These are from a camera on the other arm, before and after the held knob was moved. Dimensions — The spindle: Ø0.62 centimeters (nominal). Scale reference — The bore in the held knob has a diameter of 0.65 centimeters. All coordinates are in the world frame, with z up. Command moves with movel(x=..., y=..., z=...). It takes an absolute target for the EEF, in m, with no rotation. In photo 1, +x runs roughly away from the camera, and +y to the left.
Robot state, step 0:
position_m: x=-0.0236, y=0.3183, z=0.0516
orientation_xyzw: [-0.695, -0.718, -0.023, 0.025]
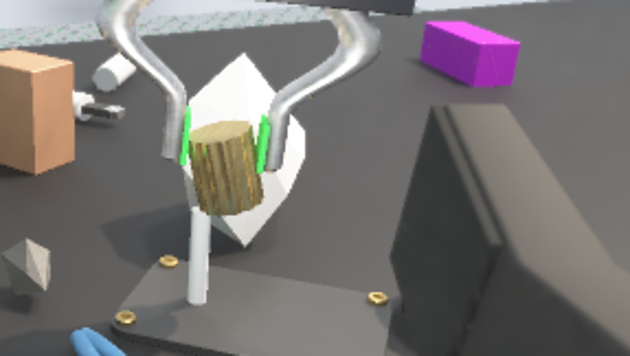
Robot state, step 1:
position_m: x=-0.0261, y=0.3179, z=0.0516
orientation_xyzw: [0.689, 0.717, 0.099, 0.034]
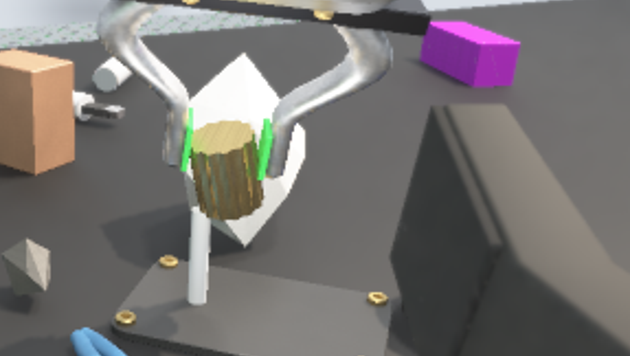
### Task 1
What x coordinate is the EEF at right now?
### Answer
-0.0261
